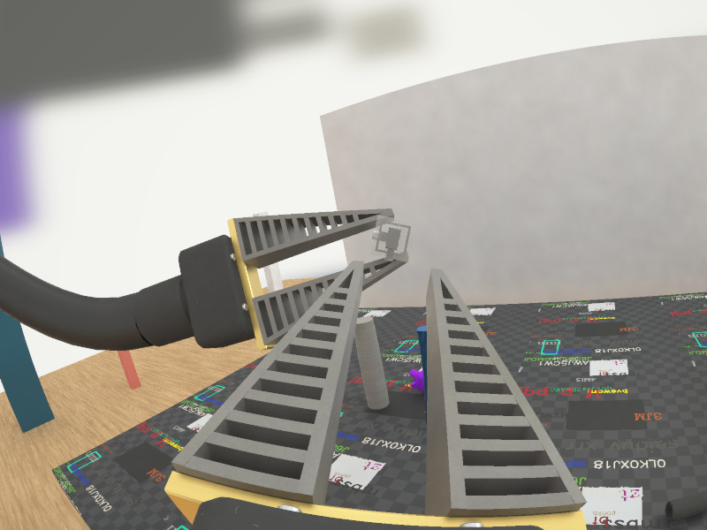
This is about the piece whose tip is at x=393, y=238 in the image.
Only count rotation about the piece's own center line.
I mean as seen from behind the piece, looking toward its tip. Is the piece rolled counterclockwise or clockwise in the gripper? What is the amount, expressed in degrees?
30 degrees counterclockwise
